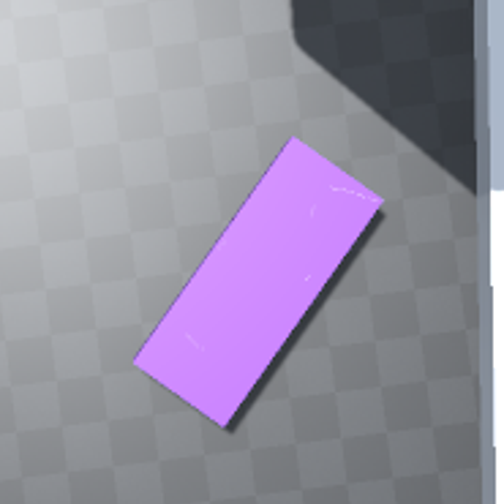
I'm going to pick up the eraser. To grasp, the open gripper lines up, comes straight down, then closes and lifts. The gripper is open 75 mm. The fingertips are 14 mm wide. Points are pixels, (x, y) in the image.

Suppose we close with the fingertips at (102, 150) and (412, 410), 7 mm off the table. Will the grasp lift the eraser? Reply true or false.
true
